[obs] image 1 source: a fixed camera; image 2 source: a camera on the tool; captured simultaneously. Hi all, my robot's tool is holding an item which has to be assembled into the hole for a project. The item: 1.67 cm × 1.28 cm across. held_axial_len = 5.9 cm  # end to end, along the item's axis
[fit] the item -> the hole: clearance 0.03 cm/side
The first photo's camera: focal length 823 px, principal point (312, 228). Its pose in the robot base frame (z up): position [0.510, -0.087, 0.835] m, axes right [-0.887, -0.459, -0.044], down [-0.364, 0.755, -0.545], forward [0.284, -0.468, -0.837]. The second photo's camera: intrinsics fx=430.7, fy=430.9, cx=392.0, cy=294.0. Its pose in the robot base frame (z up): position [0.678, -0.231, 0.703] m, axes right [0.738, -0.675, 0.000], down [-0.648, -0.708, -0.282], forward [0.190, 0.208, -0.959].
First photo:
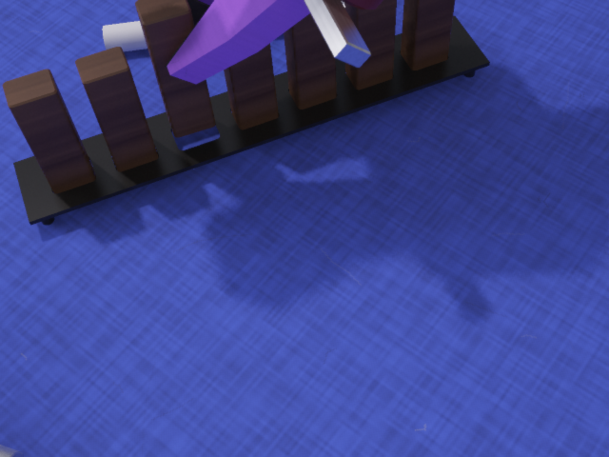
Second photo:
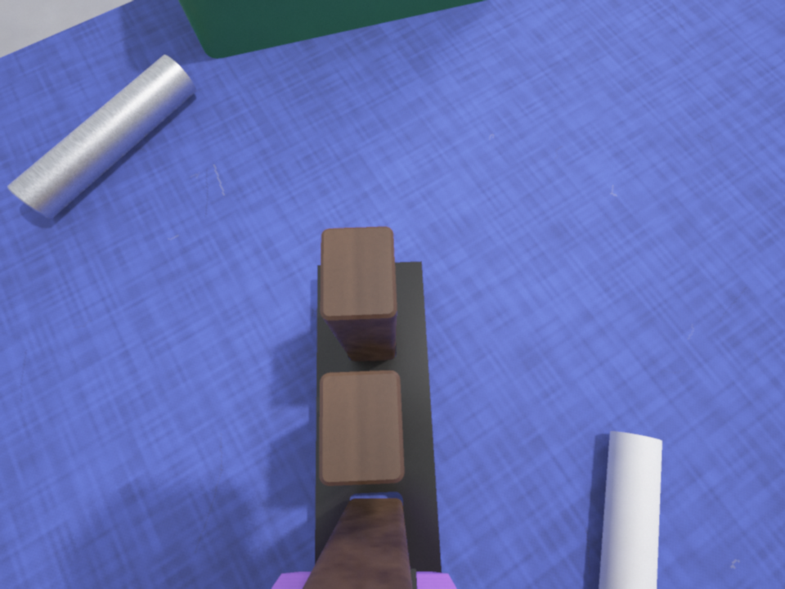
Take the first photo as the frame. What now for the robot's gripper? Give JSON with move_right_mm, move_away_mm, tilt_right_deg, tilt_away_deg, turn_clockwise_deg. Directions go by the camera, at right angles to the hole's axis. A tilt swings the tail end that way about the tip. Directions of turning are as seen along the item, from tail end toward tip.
{"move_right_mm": 0.2, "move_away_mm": 0.2, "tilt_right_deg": 0, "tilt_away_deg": 0, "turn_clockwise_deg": -2}
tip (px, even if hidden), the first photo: (191, 121)
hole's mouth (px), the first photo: (195, 132)
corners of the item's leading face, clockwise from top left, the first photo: (169, 116), (206, 105), (215, 126), (176, 138)
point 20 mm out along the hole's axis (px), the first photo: (186, 98)
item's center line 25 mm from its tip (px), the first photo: (180, 76)
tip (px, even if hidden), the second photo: (375, 537)
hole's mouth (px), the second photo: (376, 531)
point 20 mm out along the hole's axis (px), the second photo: (373, 555)
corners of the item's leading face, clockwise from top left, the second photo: (350, 500), (399, 500), (400, 575), (348, 575)
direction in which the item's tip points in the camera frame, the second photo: [0.00, 0.28, 0.96]
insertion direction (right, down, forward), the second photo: [0.00, 0.28, 0.96]
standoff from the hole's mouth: 6.9 mm
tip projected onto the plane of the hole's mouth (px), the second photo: (376, 529)
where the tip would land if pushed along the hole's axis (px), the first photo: (194, 133)
